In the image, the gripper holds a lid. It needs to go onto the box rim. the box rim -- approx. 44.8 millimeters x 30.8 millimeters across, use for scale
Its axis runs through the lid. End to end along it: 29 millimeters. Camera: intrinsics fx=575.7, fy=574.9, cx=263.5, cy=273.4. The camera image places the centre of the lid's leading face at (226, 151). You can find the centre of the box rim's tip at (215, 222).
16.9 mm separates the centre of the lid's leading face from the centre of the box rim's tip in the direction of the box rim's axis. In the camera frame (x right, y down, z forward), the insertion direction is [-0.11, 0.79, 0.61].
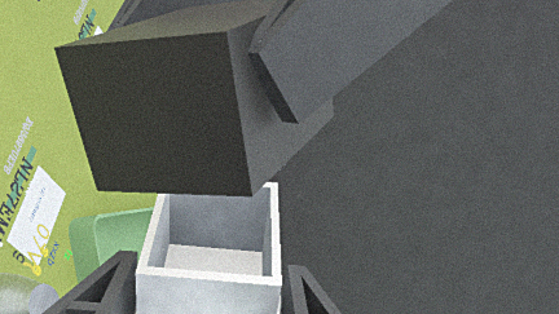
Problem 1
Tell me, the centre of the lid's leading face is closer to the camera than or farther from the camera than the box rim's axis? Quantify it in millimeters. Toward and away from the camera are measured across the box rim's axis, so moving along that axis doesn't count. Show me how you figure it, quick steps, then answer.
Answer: Leading end at (226, 151), box rim at (215, 222)
Gap along the axis ≈ 16.9 mm
Pushed straight on, it lands at (221, 213)
Its miss has a component of 9.1 px farther from the camera
Scale that way ≈ 2.2 px/mm
Offset = 9.1 / 2.2 = 4.1 mm
Answer: 4.1 mm farther
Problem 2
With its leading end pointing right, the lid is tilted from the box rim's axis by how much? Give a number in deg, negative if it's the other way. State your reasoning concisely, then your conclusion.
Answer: Leading end at (226, 151)
20 mm back along its center line: (210, 60)
If it were straight, that would be at (232, 63)
The difference has a component of 22.9 px left
At about 4.77 px/mm, that's 22.9 / 4.77 = 4.8 mm
Its tail end leans asin(4.8 / 20) = 14° that way, so its leading end points right
Answer: 14
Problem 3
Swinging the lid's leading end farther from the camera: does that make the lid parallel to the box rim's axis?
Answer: Yes
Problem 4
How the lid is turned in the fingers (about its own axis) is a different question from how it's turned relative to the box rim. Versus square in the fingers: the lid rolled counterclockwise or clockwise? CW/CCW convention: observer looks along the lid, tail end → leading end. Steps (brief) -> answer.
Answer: Across its leading end, its midline runs from (160, 151) to (299, 151)
Square in the fingers, that would run from (180, 141) to (281, 162)
So it's rolled about 23° counterclockwise
Answer: Counterclockwise
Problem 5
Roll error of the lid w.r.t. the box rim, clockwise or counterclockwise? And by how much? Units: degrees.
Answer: 23° clockwise
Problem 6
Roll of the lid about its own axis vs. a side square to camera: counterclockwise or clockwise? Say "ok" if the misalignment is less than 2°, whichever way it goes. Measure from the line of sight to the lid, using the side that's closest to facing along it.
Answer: Clockwise
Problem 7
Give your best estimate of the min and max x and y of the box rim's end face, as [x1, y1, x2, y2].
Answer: [135, 172, 281, 285]
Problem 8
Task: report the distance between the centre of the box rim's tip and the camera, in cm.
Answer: 14.0 cm
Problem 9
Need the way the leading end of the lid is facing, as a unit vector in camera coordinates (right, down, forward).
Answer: [0.14, 0.86, 0.49]
